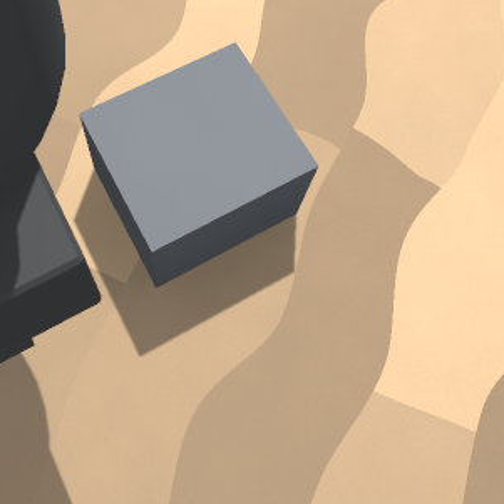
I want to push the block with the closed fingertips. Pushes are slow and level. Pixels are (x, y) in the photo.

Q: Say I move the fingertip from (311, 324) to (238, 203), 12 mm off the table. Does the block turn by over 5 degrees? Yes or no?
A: Yes
